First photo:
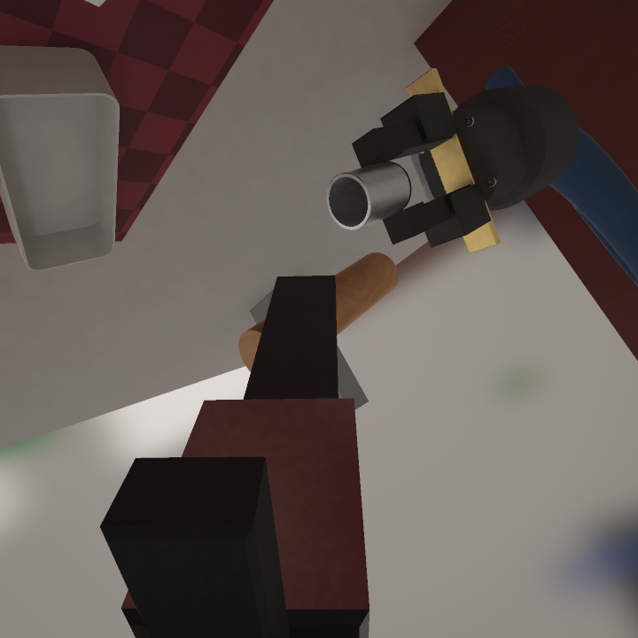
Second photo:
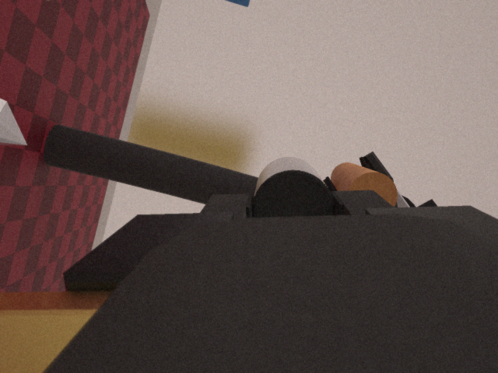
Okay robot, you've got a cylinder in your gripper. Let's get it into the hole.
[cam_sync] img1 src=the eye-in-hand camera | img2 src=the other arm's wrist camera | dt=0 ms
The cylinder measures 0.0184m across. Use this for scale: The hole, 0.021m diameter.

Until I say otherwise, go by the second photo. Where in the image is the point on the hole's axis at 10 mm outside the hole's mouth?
[287, 183]
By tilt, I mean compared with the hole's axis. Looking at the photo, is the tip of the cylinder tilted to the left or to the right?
To the left.
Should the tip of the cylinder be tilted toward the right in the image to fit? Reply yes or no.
yes
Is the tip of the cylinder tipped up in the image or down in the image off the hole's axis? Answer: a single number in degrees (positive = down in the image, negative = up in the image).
-5
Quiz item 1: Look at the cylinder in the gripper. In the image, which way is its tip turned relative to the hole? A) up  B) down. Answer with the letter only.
A
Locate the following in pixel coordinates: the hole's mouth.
[288, 188]
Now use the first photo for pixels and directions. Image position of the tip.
[378, 273]
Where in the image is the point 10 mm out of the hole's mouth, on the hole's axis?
[332, 207]
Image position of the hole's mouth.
[347, 202]
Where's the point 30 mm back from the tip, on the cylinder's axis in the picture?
[340, 301]
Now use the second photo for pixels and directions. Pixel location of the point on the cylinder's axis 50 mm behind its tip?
[353, 182]
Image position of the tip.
[372, 195]
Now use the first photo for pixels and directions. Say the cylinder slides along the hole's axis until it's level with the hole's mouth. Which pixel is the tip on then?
[385, 269]
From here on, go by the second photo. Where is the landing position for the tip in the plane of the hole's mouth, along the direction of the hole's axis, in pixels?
[376, 198]
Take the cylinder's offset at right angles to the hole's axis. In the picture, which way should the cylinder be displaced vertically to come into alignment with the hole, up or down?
Up
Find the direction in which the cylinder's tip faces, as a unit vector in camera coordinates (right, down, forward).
[-0.12, 0.11, -0.99]
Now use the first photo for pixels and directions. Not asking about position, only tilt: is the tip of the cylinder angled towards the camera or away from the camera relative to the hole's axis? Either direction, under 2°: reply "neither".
away
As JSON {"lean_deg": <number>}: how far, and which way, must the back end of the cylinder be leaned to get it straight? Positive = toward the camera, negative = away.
{"lean_deg": -5}
